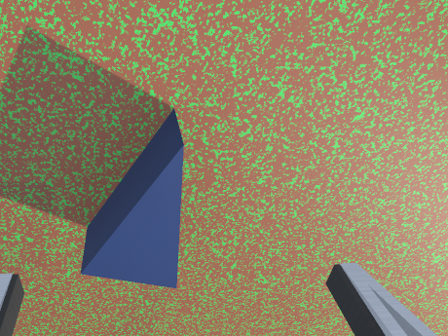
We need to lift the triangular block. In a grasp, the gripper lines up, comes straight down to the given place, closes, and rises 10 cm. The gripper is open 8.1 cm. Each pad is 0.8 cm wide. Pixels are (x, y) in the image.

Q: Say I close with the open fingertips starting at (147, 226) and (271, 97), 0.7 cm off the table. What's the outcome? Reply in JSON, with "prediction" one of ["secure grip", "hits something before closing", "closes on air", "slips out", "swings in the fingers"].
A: {"prediction": "hits something before closing"}
